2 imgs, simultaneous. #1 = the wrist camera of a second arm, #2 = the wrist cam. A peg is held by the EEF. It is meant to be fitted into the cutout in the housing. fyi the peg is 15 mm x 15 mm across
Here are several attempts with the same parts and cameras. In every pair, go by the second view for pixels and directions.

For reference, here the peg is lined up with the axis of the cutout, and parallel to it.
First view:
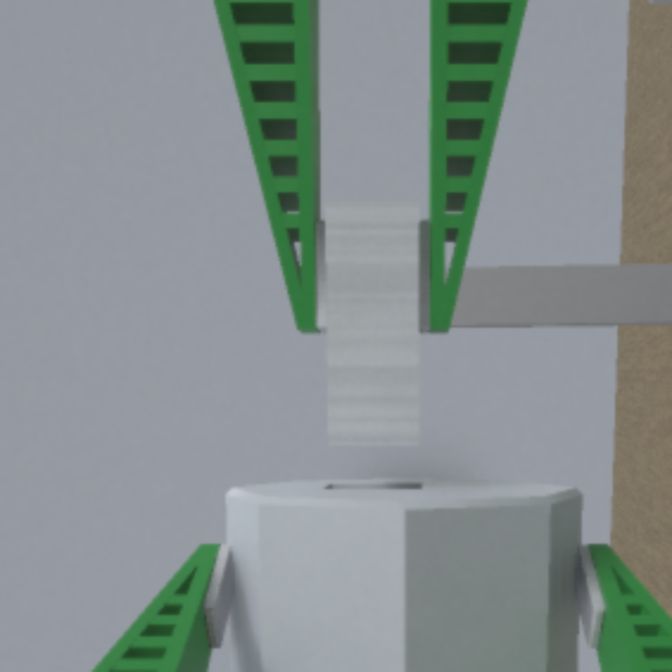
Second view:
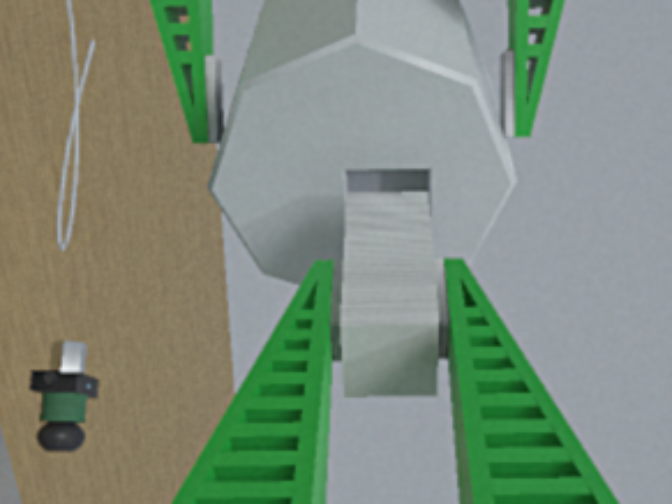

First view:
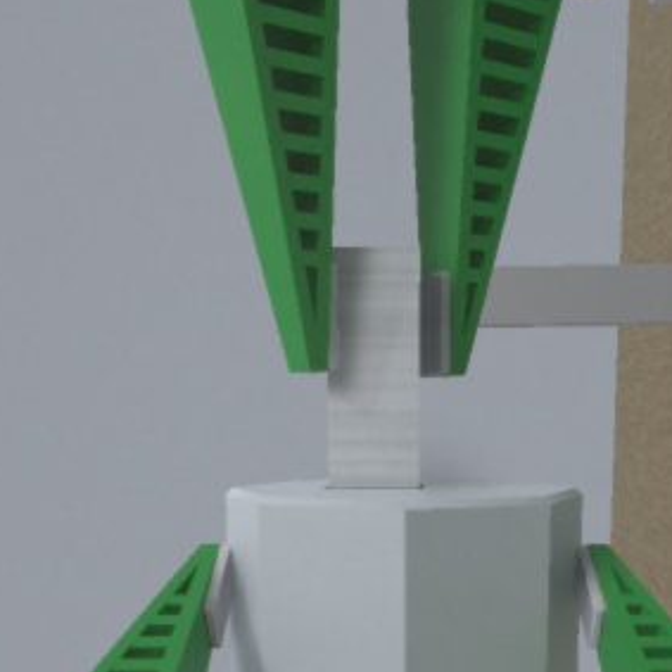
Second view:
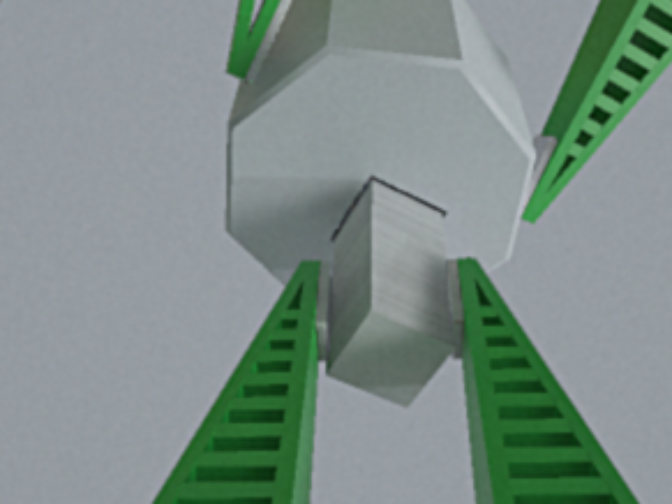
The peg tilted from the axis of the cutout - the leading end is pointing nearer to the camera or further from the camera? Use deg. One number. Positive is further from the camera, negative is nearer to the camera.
0
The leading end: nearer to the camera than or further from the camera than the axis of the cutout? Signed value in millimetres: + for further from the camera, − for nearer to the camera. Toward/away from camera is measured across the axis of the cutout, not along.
0

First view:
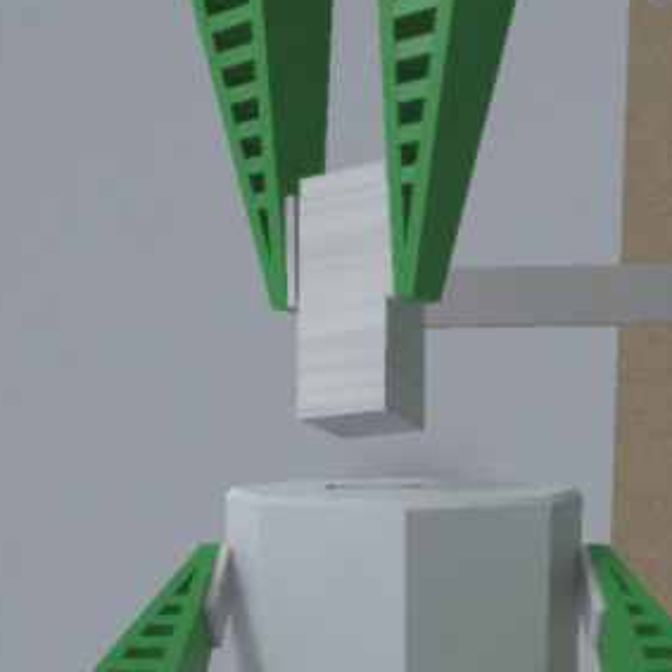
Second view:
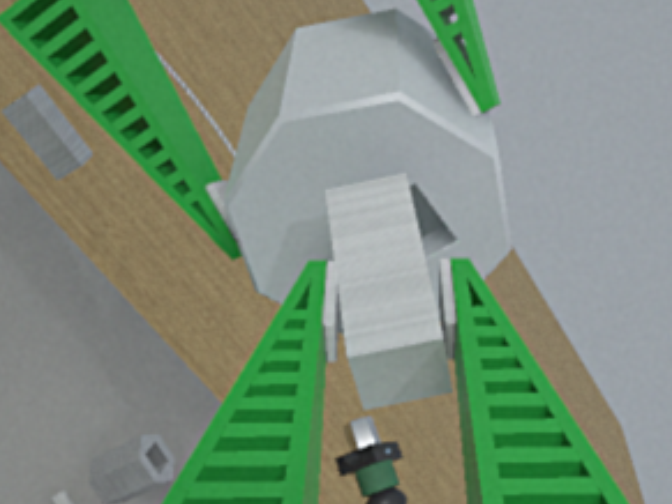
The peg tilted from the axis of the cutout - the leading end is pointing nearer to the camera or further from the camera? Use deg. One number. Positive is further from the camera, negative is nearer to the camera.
-11
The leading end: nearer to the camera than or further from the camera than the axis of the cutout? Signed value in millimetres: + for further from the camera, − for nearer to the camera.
-12
